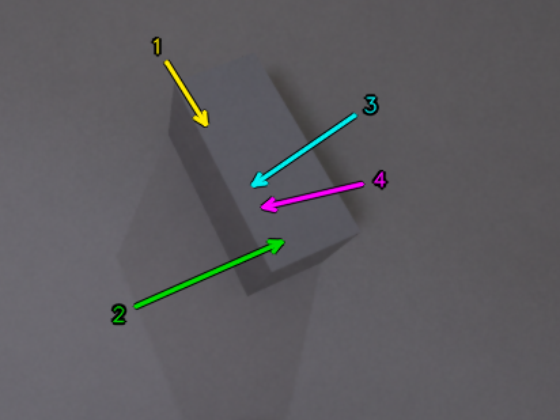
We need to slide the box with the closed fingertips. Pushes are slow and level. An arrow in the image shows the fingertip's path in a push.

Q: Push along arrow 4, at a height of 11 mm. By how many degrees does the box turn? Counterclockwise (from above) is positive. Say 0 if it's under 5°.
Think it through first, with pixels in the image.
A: The push goes from (361, 184) to (263, 207).
In the image, it goes mostly left.
The center of mass is at (250, 176). Projected to the push's height, it's at (245, 186).
The push's line passes below the center of mass.
Pushing left, below the center of mass, turns it clockwise.
Answer: -14
